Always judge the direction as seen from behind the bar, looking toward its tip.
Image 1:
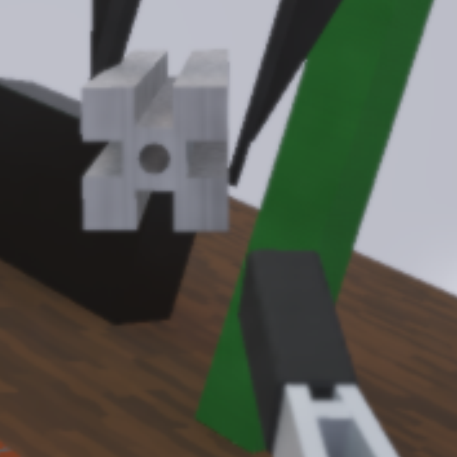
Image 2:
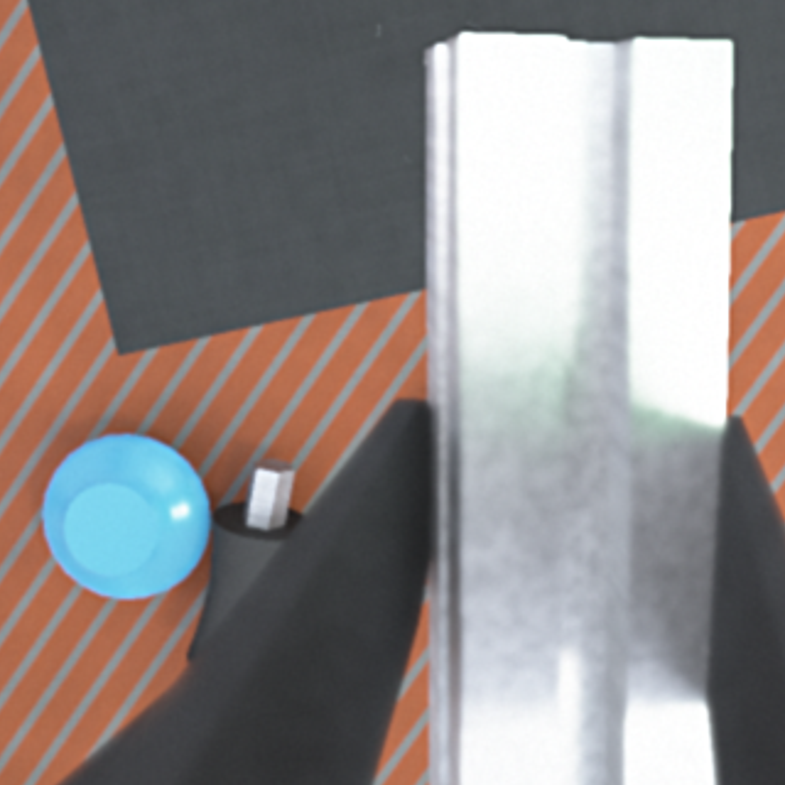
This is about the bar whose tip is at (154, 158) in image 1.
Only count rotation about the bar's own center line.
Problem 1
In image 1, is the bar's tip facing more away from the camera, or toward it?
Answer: Toward
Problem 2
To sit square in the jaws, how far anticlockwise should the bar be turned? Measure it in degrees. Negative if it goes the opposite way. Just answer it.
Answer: 17
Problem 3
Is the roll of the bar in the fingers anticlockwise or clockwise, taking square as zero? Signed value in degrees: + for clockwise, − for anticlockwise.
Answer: 17
